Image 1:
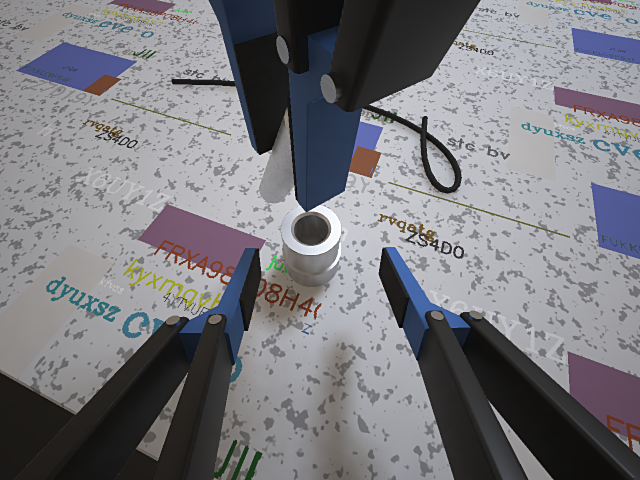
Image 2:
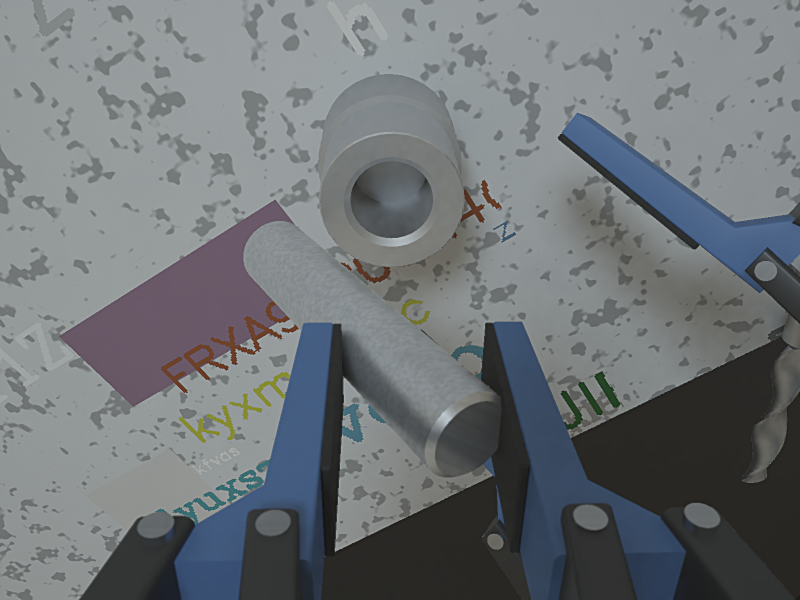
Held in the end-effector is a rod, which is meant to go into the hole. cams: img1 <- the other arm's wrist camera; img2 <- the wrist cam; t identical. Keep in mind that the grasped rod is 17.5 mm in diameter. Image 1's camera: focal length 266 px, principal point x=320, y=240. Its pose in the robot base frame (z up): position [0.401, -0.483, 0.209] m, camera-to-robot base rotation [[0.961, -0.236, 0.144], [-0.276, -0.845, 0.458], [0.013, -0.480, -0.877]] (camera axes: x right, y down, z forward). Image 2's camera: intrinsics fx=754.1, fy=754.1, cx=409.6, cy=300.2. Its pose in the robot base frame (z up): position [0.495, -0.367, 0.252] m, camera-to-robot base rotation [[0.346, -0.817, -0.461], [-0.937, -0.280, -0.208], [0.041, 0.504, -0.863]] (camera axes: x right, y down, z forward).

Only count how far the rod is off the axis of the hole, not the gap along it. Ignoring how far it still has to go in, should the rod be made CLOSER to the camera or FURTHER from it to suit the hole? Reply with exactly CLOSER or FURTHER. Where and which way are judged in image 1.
CLOSER

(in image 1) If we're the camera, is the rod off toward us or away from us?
away from us

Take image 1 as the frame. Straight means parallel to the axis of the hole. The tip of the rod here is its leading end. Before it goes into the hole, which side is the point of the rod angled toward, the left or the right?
It's angled toward the left.

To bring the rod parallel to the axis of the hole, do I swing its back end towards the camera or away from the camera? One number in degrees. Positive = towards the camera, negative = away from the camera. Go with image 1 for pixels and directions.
-26

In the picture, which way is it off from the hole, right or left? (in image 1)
left

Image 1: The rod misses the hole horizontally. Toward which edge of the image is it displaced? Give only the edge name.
left

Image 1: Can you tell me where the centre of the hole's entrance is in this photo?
x=311, y=228

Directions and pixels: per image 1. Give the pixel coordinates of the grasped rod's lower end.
x=272, y=190

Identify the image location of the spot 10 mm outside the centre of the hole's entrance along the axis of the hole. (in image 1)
x=310, y=219

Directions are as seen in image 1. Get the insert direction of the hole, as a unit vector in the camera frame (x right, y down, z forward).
[-0.01, 0.48, 0.88]

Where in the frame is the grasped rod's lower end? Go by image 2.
x=274, y=251

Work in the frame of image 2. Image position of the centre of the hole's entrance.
x=391, y=203

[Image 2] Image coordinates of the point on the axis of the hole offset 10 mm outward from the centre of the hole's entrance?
x=392, y=218

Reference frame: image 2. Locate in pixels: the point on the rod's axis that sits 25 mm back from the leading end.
x=315, y=290

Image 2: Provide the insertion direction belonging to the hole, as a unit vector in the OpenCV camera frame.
[-0.04, -0.50, 0.86]

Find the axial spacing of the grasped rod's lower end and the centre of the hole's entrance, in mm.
12.4

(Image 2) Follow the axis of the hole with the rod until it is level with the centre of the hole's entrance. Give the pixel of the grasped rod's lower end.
x=279, y=230

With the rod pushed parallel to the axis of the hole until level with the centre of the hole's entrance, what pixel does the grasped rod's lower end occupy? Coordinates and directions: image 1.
x=275, y=202

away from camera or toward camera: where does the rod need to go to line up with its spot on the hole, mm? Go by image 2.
toward camera, 12.1 mm

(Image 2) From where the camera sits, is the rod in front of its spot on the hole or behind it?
behind

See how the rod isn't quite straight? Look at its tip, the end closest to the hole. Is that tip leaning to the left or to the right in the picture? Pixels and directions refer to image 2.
Left
